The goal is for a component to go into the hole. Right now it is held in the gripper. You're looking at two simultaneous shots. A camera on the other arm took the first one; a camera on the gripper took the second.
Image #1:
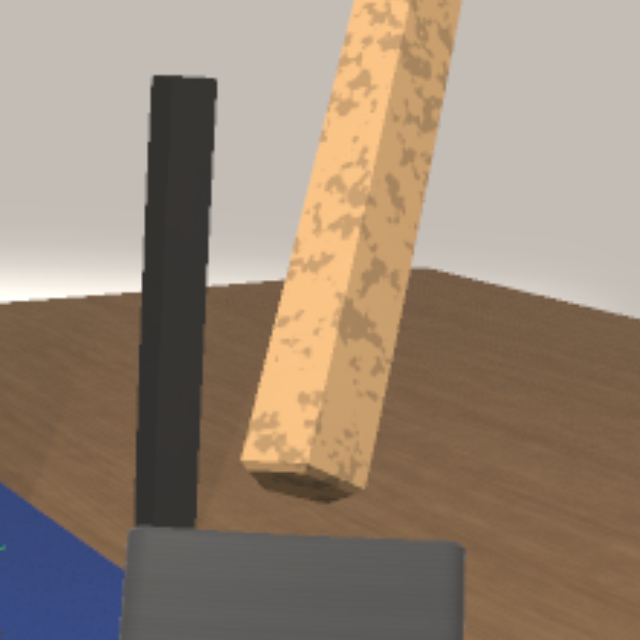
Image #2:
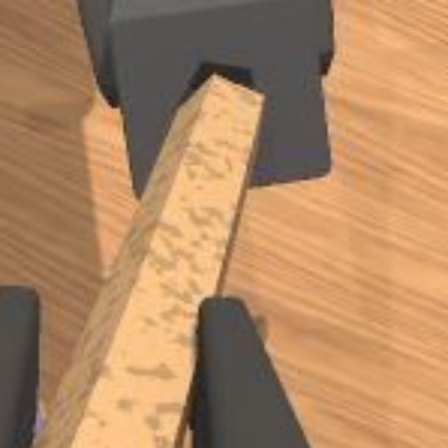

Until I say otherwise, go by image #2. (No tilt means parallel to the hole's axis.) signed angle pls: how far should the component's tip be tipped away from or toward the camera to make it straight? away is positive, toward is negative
+3°

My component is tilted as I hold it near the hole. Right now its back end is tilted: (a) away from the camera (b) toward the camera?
a

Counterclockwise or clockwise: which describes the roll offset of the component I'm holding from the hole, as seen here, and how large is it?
Clockwise, 14°.

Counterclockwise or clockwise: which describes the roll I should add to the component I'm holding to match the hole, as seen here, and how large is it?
Counterclockwise, 14°.

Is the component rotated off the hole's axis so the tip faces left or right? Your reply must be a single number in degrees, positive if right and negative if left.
10

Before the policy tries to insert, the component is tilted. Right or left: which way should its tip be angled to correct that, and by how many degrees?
Left, 10 degrees
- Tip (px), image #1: (299, 486)
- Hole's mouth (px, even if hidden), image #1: (295, 557)
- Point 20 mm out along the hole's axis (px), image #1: (307, 331)
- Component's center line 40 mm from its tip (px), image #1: (387, 93)
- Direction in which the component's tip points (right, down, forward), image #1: [-0.22, 0.86, -0.46]
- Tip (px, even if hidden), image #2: (224, 114)
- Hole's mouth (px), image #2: (221, 100)
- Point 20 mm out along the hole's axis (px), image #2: (230, 149)
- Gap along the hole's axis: 6.1 mm
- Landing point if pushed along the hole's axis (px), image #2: (221, 101)
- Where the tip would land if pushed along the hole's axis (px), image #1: (295, 557)
